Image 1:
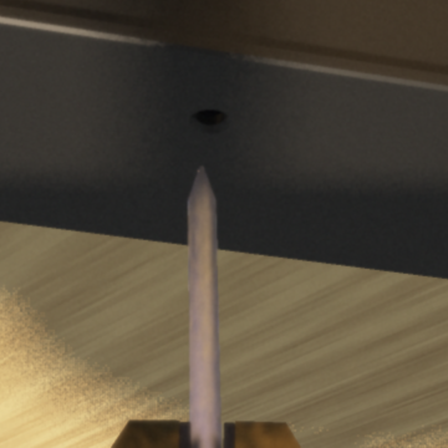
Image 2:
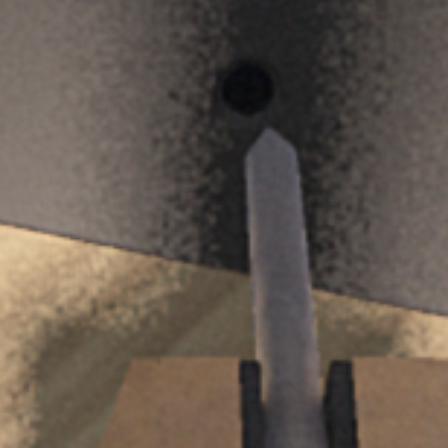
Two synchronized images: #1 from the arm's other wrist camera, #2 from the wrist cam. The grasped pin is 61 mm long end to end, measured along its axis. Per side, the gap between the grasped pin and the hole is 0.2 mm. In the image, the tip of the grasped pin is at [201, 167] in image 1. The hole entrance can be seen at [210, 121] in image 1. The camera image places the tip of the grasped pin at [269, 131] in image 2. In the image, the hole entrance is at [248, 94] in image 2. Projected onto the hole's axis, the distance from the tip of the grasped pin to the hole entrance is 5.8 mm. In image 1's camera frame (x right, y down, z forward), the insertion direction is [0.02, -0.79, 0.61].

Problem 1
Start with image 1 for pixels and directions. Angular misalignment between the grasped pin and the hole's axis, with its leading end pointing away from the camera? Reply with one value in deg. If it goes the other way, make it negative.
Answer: 1

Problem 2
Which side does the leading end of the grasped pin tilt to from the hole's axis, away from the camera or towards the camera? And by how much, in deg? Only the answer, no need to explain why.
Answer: 1° away

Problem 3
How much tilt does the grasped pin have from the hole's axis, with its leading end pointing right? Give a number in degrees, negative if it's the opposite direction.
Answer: -2
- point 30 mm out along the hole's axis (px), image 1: [204, 381]
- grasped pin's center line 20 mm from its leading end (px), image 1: [204, 339]
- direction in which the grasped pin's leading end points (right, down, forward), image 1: [-0.02, -0.78, 0.62]
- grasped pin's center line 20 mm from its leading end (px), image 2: [282, 293]
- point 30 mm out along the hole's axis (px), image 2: [285, 327]
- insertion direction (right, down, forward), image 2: [0.00, -0.57, 0.82]
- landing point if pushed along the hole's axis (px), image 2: [262, 94]
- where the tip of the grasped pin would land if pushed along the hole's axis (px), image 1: [202, 121]

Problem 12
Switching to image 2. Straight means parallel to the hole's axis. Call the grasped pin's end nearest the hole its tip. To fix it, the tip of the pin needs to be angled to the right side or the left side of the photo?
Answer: It needs to be angled to the left side.

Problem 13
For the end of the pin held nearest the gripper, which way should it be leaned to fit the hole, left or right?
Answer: right
